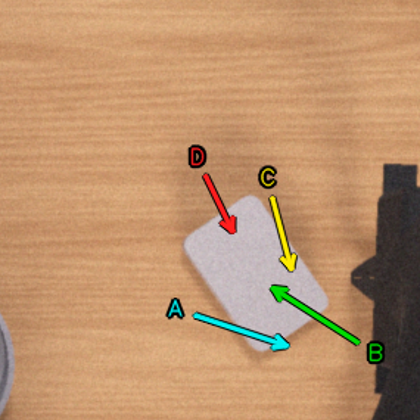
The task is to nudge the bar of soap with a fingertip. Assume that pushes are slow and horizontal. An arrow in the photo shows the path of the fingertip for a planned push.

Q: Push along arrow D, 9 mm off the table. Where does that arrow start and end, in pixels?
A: From (205, 176) to (232, 231)

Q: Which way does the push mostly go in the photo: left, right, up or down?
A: down

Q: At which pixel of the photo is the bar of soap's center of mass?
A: (253, 273)

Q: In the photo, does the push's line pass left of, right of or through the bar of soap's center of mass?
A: Through it

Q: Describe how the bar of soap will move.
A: It slides along with almost no turn.
